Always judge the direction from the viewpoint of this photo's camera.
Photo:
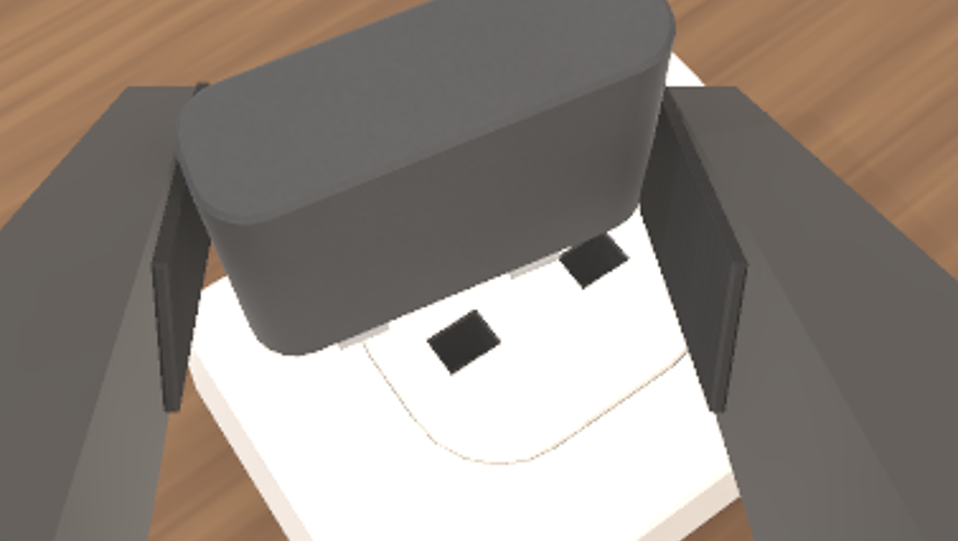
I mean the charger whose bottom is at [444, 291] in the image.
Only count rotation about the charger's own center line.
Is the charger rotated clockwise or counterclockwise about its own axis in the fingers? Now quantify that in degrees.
counterclockwise, 22°

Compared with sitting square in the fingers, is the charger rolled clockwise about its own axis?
no

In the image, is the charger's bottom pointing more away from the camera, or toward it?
away
